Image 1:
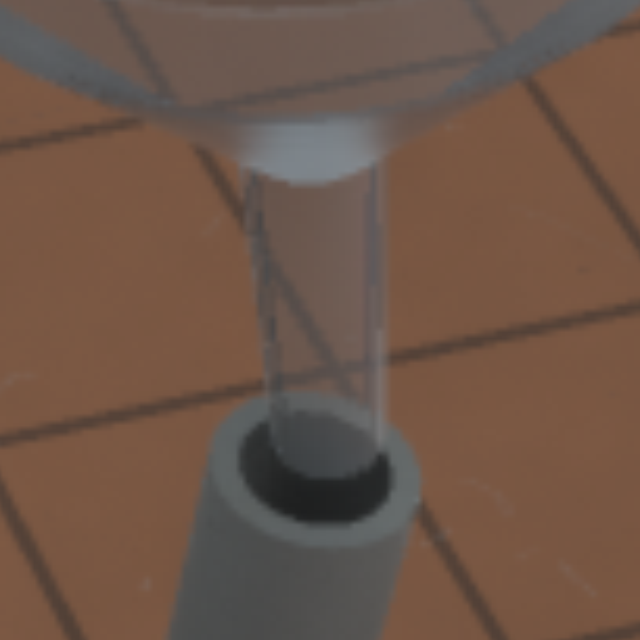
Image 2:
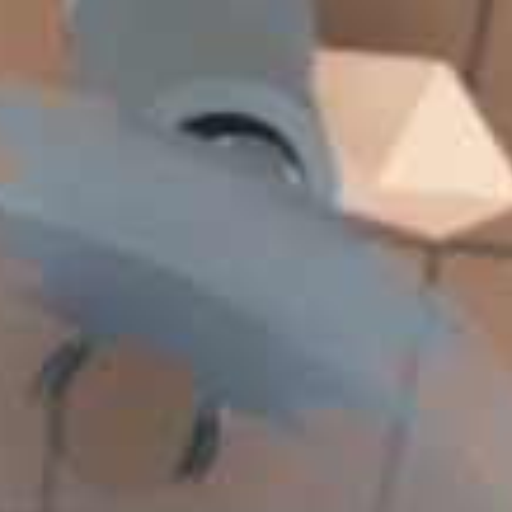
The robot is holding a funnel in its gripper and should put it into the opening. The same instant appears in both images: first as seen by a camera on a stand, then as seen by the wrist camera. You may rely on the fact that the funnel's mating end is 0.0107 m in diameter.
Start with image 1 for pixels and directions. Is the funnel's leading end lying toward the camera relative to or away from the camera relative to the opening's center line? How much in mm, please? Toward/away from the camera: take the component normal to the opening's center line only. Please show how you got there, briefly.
Image 1: tip at (328, 433), opening at (315, 468)
Image 2: tip at (240, 196), opening at (219, 197)
Let g be the gap along the axis, d the offset away from image 1's camera, and s the offset to the right in image 1
s ≈ 0.3 mm
In image 1 it looks 2.8 mm out along the axis: 0.69 g + 0.72 d = 2.8
In image 2 it looks 0.3 mm out along the axis: 0.33 g - 0.56 d + 0.76 s = 0.3
Solving: g = 2.6 mm, d = 1.4 mm
So: Away, 1.4 mm

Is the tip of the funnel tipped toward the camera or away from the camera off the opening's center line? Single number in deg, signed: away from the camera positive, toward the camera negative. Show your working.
Tip at (328, 433)
30 mm back along its center line: (314, 190)
If it were straight, that would be at (398, 156)
The difference has a component of 44.9 px toward the camera
At about 9.28 px/mm, that's 44.9 / 9.28 = 4.8 mm
Its back end leans asin(4.8 / 30) = 9° that way, so its tip points away from the camera
So: 9

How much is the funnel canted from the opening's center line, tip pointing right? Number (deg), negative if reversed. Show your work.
Tip at (328, 433)
30 mm back along its center line: (314, 190)
If it were straight, that would be at (398, 156)
The difference has a component of 72.8 px left
At about 14.01 px/mm, that's 72.8 / 14.01 = 5.2 mm
Its back end leans asin(5.2 / 30) = 10° that way, so its tip points right
So: 10
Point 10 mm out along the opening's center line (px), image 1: (337, 380)
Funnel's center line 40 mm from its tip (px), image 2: (113, 440)
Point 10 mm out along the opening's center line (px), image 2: (229, 247)
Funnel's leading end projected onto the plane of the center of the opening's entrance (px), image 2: (237, 184)
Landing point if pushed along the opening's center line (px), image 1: (322, 456)

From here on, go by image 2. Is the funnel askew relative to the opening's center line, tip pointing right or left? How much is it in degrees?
Right, 13°

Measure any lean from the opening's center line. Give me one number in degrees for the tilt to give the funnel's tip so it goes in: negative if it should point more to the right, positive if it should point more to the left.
+13°
